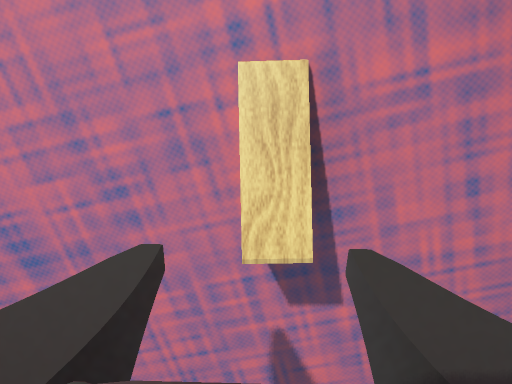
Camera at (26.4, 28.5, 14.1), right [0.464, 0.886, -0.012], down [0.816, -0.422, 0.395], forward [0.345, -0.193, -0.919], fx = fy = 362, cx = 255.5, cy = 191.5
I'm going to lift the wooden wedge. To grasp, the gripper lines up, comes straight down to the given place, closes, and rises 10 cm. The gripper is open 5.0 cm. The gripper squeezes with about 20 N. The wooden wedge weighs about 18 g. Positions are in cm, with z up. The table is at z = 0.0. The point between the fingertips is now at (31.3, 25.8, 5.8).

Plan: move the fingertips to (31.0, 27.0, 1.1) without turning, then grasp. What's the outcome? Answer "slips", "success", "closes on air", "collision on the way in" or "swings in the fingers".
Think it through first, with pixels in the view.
Open fingertips: (215, 169) and (346, 172)
Their height above the table: 1.1 cm
Way in: clear.
The fingers overlap it by 1.2 cm from their tips.
Width at the pads: 2.5 cm
Once gripped, the pads press on it head-on.
Weight: about 18 g
Center of mass: (274, 179), 0.4 cm horizontally from the middle of where it's gripped
The pads can hold that.
Answer: success
